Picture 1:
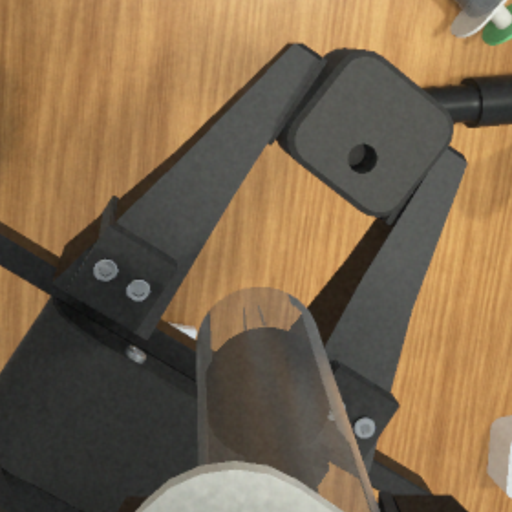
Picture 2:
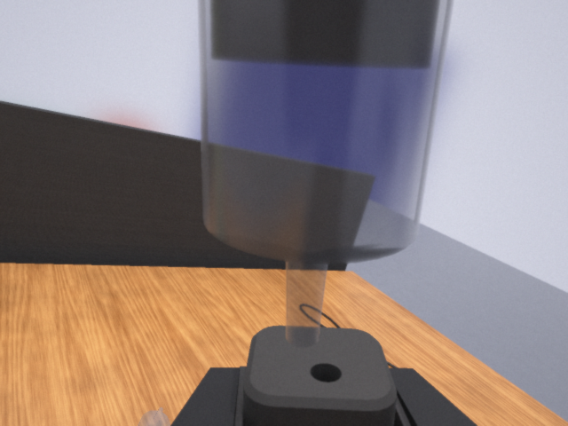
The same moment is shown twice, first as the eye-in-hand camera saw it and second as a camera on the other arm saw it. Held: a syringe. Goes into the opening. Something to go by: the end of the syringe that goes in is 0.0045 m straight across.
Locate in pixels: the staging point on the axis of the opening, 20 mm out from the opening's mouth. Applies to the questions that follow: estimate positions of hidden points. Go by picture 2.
(331, 283)
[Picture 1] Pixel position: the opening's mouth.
(362, 158)
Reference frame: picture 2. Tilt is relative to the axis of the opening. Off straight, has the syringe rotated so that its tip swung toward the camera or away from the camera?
Away from the camera
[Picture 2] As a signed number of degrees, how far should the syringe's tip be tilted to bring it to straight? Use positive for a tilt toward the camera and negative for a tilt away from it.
+5°
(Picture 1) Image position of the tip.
(252, 312)
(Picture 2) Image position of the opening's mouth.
(325, 372)
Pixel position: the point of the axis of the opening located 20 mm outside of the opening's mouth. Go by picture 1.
(386, 172)
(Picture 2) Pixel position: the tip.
(302, 337)
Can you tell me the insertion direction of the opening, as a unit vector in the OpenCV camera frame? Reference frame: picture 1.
[-0.12, -0.15, 0.98]
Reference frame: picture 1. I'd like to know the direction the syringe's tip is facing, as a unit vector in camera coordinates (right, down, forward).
[-0.07, -0.22, 0.97]
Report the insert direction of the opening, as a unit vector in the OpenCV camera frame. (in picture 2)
[-0.03, 0.97, 0.25]
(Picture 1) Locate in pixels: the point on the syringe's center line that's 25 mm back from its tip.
(262, 371)
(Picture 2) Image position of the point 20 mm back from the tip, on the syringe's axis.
(313, 163)
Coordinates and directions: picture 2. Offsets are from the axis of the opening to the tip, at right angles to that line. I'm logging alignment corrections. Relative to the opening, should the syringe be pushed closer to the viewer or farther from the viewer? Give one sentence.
It should be pushed farther from the viewer.
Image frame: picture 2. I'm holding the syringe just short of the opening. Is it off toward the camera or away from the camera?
It's off toward the camera.
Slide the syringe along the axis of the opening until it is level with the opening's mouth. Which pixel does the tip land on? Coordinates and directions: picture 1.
(236, 271)
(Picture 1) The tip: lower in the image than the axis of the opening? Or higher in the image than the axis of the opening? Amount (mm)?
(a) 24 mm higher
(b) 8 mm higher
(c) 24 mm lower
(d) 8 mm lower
c
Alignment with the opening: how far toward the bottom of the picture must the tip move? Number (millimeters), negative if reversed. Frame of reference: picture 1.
-24
